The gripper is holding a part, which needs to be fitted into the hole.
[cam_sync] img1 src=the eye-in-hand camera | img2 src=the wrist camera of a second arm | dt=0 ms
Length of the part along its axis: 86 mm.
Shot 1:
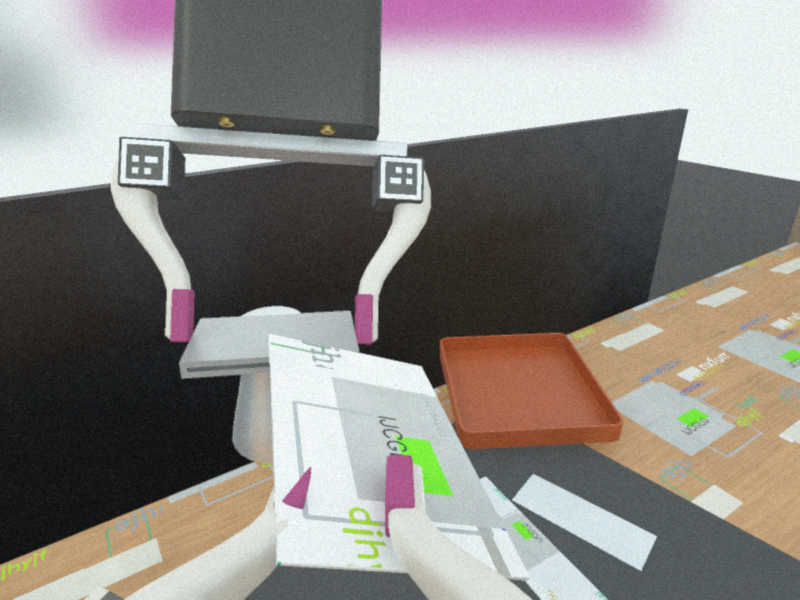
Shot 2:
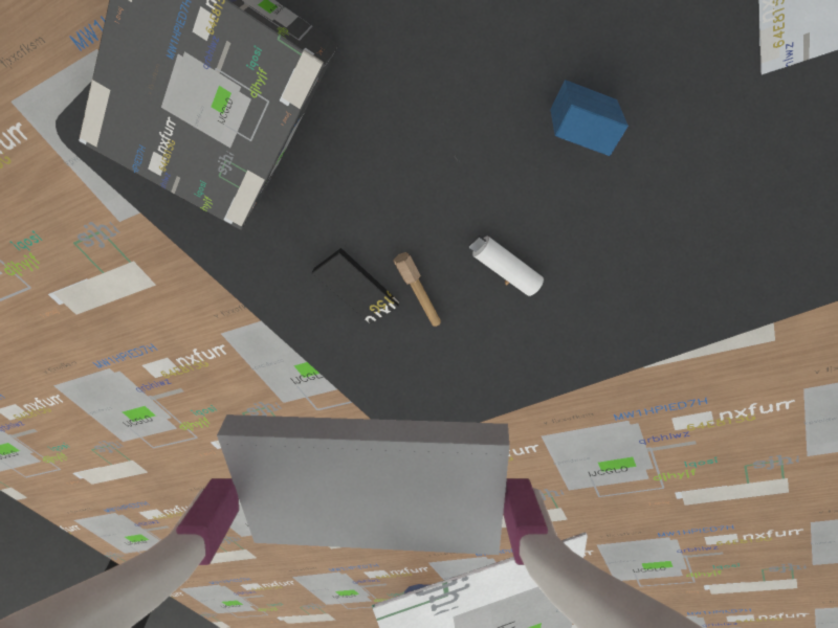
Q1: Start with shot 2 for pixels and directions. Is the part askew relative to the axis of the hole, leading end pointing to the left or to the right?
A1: left
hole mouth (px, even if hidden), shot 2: (376, 537)
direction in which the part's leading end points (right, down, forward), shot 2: [-0.10, -0.77, -0.64]
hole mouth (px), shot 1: (272, 364)
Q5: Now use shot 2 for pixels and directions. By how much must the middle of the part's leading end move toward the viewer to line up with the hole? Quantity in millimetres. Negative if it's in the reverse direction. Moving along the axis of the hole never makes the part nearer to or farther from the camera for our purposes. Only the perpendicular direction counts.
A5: -6.7
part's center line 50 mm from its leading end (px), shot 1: (378, 450)
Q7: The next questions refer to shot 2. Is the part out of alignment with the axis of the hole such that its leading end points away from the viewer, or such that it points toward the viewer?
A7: toward
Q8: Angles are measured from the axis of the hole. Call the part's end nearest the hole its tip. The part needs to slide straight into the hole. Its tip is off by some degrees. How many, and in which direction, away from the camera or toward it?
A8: 4 degrees, toward the camera.
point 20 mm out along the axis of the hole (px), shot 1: (268, 394)
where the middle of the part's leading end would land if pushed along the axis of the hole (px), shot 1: (348, 347)
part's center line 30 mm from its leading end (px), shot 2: (486, 621)
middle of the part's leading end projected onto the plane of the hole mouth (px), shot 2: (483, 560)
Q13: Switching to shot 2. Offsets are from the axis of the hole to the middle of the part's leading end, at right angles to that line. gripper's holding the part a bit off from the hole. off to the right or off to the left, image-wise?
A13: to the right
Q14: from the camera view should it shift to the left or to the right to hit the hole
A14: to the left
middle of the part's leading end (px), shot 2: (482, 568)
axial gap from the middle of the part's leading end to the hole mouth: 3.5 mm
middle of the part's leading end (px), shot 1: (348, 352)
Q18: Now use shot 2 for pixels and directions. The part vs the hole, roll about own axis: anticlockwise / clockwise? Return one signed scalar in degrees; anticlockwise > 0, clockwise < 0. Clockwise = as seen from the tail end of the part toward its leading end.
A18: -20
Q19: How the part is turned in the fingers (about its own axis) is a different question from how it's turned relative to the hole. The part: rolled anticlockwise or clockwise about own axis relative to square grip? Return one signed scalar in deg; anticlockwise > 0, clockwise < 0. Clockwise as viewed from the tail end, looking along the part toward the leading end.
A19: -21
